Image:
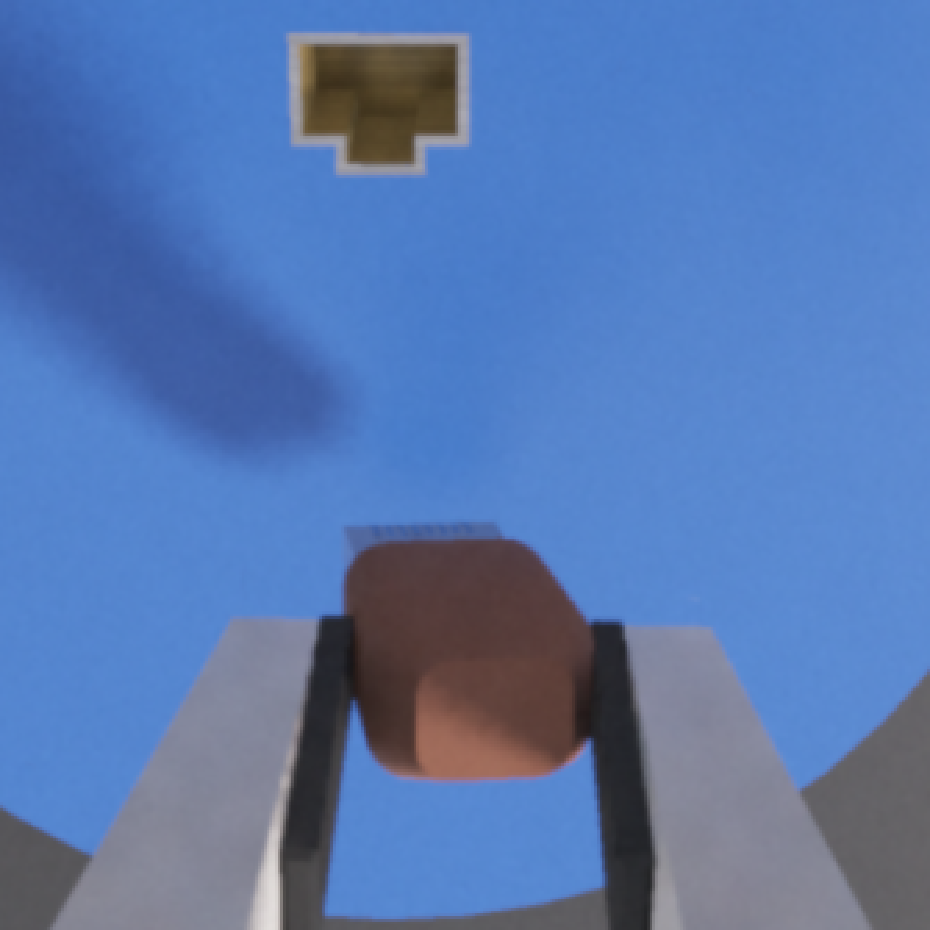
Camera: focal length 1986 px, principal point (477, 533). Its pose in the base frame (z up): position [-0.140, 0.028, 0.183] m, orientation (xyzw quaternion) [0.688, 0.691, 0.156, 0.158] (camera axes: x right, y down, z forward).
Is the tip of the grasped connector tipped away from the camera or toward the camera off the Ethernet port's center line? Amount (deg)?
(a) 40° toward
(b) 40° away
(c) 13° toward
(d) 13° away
d
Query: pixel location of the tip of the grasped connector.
(418, 564)
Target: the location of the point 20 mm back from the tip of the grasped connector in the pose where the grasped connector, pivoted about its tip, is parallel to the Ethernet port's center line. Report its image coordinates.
(409, 696)
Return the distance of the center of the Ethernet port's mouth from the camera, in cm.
15.2 cm
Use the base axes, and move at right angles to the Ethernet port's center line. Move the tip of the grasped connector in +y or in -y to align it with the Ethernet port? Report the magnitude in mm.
3.0 mm -y
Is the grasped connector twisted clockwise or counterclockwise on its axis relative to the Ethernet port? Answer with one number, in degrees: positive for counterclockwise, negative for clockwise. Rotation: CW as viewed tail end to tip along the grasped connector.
-1
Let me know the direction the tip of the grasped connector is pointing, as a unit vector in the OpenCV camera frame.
[-0.15, -0.23, 0.96]
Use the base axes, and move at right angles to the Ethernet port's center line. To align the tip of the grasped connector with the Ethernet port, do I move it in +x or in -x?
-x
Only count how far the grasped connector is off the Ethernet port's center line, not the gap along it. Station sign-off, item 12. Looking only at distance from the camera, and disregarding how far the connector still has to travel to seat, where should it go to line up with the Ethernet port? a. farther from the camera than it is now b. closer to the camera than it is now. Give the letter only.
b
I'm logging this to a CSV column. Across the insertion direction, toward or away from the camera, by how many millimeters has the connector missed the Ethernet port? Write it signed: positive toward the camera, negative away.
-33.2
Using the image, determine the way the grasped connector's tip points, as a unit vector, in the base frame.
[0.21, -0.15, -0.97]
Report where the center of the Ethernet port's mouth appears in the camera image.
(379, 90)
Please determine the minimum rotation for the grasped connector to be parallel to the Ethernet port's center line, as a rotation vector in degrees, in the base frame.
[9, 12, 0]
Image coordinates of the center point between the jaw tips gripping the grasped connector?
(471, 656)
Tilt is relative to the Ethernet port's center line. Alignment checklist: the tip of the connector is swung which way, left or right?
left
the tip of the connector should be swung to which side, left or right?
right
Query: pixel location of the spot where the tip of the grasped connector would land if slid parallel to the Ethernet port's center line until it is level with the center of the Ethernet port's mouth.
(423, 501)
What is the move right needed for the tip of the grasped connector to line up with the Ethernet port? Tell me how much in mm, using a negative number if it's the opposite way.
-7.0
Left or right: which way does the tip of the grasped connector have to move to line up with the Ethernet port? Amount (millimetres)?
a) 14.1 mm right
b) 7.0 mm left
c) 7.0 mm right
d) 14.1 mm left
b
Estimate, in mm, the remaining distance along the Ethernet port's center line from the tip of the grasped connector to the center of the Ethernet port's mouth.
Can't tell exactly when looking along the axis: about 1 to 18 mm. A look from the side would settle it.
